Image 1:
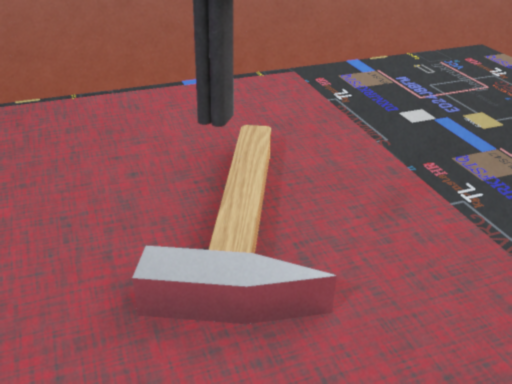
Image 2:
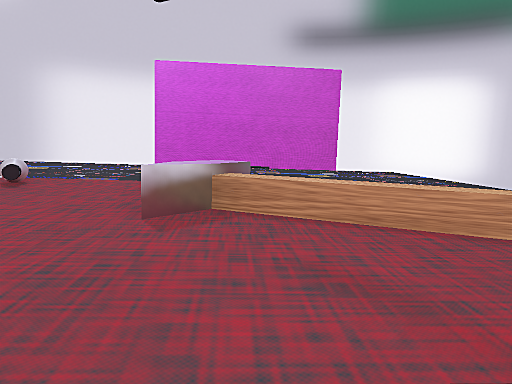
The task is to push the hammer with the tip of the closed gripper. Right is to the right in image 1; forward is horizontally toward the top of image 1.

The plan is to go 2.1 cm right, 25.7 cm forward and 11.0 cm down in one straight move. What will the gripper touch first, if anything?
Nothing
